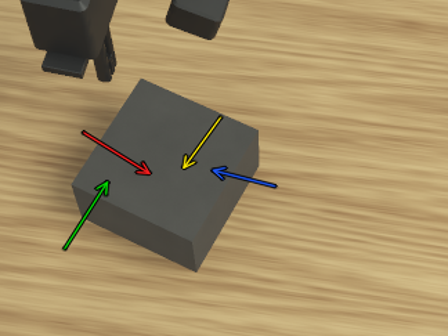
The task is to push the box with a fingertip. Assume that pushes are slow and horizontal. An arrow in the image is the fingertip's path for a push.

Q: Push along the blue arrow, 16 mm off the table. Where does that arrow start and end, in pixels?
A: From (275, 186) to (213, 170)

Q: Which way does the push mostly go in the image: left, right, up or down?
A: left

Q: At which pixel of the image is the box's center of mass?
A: (168, 174)

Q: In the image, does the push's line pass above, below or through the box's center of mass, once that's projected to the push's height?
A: Above it

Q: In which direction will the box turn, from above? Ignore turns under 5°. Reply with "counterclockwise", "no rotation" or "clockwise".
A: counterclockwise
